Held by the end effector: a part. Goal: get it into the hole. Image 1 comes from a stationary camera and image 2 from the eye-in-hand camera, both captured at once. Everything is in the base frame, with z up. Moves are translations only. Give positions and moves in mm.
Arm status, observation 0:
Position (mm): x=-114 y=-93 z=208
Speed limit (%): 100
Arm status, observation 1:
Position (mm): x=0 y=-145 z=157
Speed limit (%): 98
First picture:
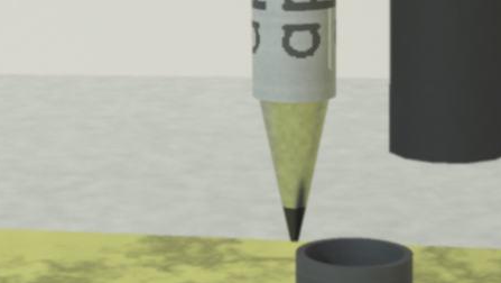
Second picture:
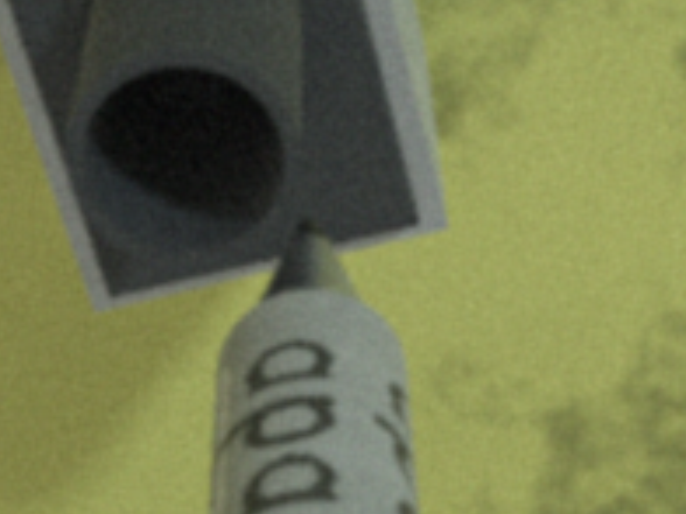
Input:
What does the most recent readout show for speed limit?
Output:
98%
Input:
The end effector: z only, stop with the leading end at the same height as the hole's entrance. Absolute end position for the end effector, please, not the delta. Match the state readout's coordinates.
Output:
x=0 y=-145 z=157
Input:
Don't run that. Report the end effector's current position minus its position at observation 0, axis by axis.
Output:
x=114 y=-52 z=-51
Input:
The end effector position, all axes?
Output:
x=0 y=-145 z=157
